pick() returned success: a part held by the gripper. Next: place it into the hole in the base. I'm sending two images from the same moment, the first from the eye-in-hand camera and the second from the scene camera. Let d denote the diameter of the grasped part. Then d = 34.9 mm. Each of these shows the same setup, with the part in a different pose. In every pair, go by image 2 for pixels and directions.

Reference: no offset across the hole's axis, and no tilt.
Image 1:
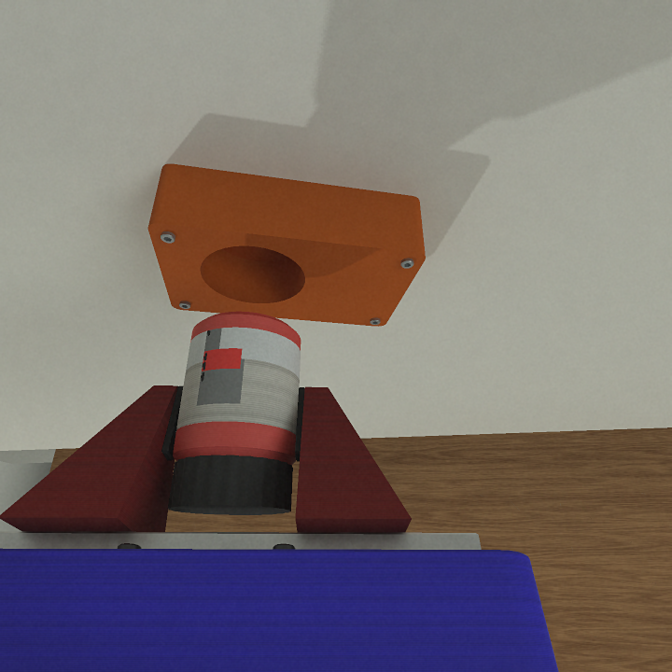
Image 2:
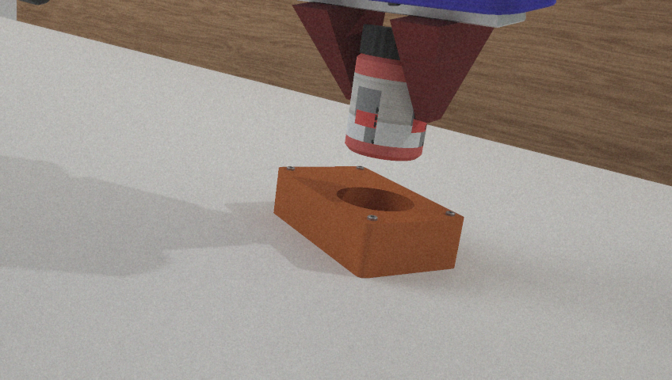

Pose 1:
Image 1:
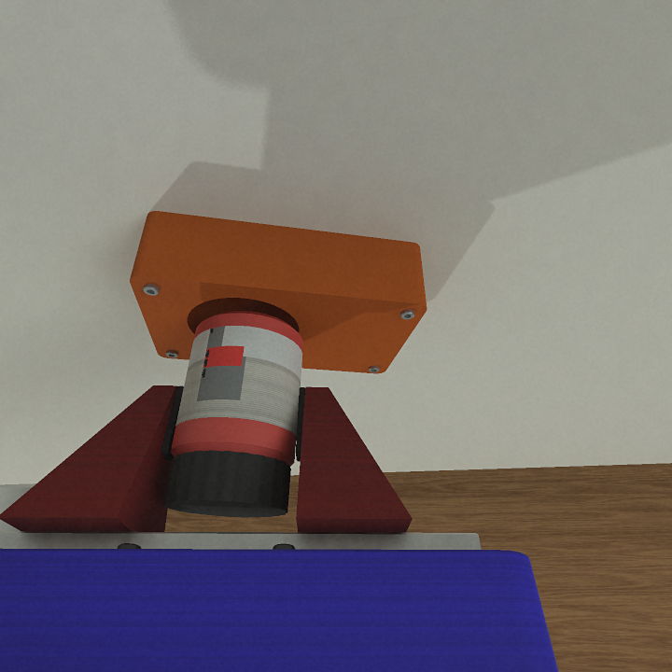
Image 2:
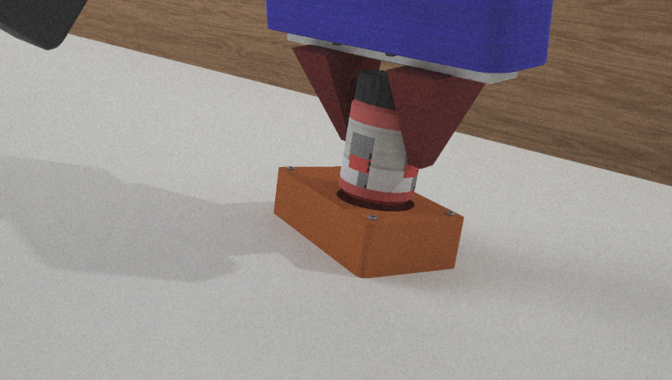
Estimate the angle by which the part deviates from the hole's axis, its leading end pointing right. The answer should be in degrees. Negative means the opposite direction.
-1

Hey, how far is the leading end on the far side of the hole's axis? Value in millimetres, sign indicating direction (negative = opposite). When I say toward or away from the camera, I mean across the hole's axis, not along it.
2.8

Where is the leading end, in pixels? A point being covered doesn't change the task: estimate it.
(375, 193)

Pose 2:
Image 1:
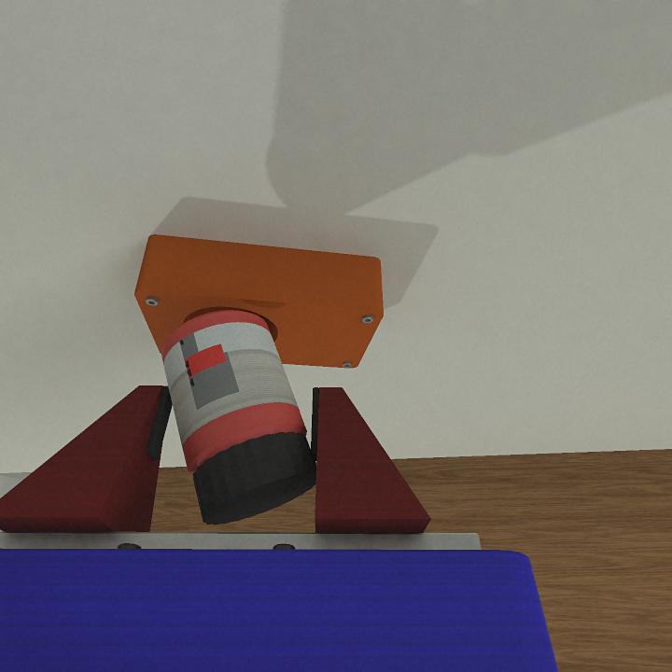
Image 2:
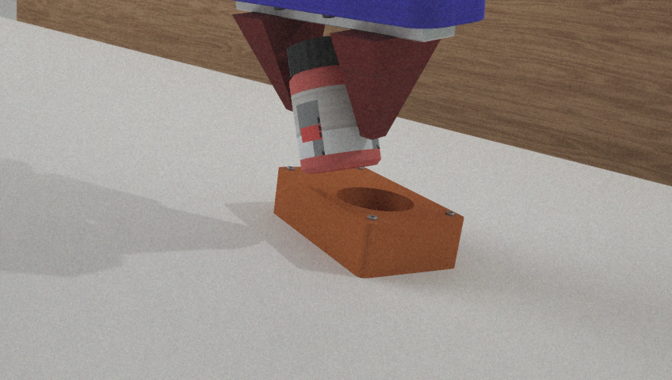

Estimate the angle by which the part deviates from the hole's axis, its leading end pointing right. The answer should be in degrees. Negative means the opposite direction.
16

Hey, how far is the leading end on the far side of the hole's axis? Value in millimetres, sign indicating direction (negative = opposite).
-14.4

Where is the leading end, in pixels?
(341, 169)
